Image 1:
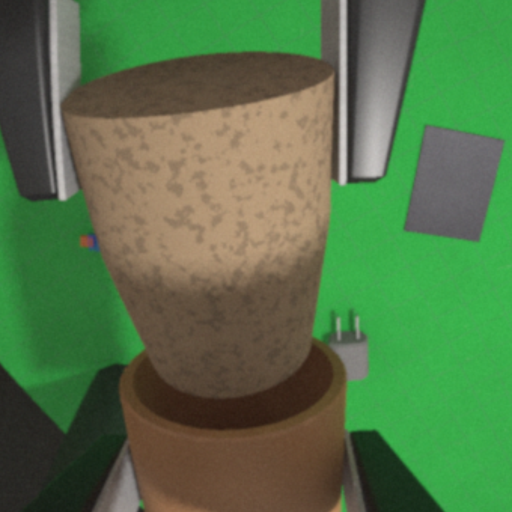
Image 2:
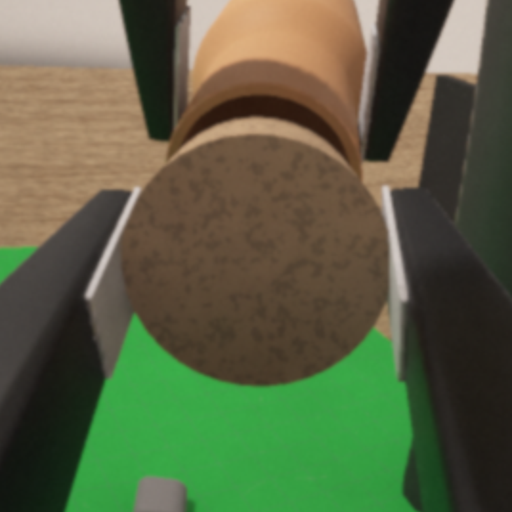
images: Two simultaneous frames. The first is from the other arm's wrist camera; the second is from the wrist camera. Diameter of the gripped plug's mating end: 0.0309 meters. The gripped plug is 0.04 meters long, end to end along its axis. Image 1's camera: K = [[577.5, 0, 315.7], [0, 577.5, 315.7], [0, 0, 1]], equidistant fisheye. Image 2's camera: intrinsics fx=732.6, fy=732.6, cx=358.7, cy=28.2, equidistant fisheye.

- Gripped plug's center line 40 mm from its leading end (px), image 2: (256, 268)
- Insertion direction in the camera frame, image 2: [-0.05, -0.21, 0.98]
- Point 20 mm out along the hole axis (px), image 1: (225, 249)
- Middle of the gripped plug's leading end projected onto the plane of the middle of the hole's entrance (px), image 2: (262, 177)
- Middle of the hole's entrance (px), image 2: (262, 178)
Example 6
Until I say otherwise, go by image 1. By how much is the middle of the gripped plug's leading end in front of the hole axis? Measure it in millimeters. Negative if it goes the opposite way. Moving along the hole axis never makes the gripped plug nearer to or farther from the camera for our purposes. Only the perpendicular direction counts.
0.2
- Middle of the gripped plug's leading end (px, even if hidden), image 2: (260, 189)
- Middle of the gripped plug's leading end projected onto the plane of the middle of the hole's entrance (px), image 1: (232, 371)
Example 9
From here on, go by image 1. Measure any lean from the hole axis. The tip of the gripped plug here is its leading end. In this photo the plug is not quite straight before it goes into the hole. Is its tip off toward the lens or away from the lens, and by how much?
Away from the lens, 11°
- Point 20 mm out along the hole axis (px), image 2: (252, 230)
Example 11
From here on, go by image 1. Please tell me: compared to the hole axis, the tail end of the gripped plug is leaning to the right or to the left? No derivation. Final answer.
Left
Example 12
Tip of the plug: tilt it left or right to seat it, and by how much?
Left by 4°
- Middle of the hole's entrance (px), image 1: (232, 370)
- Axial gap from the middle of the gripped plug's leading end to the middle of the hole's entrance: 5.3 mm
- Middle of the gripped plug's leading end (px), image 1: (230, 341)
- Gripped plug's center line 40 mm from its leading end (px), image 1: (195, 77)
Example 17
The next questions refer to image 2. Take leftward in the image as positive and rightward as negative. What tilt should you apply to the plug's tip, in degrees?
-2°
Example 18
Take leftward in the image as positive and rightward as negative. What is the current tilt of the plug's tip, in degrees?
2°
